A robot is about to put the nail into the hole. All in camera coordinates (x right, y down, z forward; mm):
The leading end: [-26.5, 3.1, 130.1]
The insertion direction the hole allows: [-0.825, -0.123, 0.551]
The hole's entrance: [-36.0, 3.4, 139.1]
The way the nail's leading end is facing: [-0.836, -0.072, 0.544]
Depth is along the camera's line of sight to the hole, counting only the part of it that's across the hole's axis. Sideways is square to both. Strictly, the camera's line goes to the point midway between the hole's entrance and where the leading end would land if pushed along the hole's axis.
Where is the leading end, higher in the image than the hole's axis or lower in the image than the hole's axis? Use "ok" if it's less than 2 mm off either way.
ok
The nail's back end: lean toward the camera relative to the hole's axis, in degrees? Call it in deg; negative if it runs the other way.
0
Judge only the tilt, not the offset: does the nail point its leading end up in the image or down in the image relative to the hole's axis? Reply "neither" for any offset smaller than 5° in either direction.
neither
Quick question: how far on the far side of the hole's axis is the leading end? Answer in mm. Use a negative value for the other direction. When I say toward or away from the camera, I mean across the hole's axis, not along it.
-2
